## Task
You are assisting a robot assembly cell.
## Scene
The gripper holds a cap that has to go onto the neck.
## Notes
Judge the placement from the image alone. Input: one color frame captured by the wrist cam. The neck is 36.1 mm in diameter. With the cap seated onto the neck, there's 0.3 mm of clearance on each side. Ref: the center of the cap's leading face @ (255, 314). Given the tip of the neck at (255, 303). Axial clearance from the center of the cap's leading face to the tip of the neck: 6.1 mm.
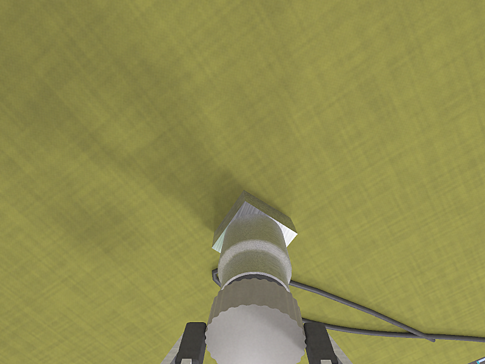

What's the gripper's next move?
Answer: Tilt the cap's rear end 2° nearer to the camera, pivoting on its leading end. Then guide it straight on.

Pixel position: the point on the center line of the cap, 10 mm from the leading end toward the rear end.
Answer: (254, 334)

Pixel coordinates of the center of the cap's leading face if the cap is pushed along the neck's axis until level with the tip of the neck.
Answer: (255, 303)

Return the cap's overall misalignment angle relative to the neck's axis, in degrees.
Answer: 3
